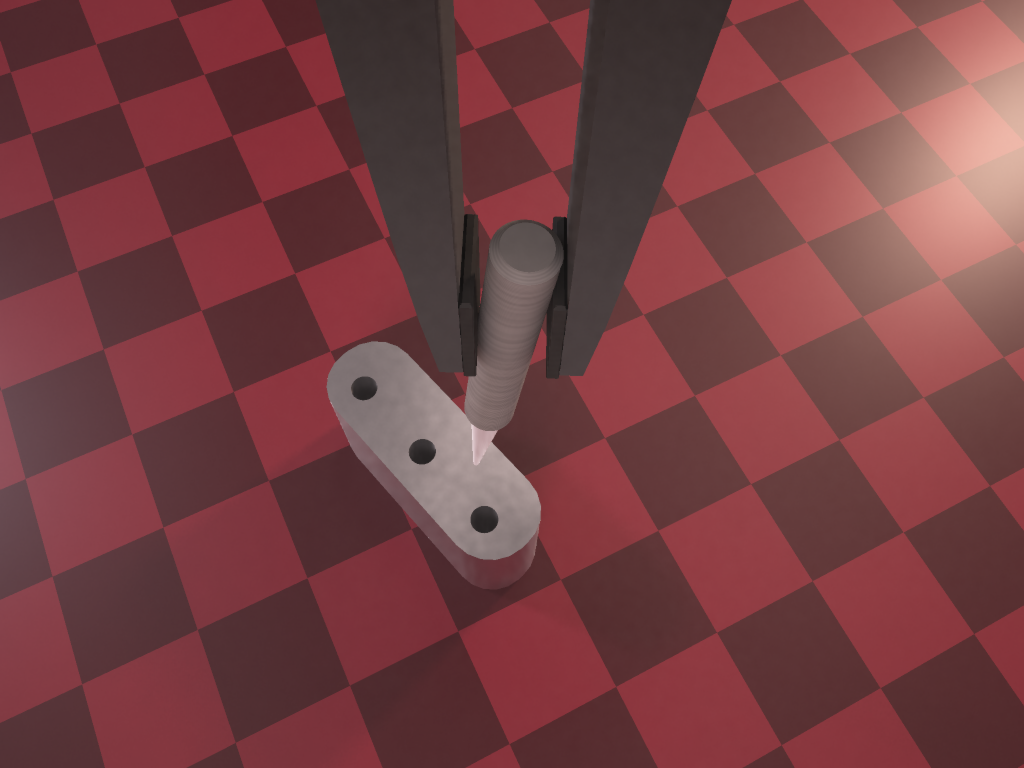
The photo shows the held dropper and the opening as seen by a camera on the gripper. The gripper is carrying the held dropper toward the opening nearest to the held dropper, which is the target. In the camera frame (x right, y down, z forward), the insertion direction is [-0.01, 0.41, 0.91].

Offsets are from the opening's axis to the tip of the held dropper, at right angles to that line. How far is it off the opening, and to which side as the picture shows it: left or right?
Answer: 0.9 mm to the left
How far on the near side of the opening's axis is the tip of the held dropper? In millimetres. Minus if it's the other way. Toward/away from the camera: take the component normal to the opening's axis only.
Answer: -0.1
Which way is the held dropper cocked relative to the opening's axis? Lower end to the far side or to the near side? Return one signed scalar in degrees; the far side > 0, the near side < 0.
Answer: 3
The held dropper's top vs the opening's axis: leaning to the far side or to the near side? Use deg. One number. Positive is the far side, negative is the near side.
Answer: -3
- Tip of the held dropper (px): (476, 462)
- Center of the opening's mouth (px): (484, 519)
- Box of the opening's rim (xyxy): [470, 505, 498, 533]
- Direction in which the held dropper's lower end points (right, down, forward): [-0.11, 0.36, 0.93]
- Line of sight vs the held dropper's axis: 17°
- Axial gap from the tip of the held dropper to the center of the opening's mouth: 40.7 mm
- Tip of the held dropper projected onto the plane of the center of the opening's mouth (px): (480, 519)
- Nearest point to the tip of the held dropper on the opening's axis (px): (480, 462)
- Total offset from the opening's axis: 0.9 mm
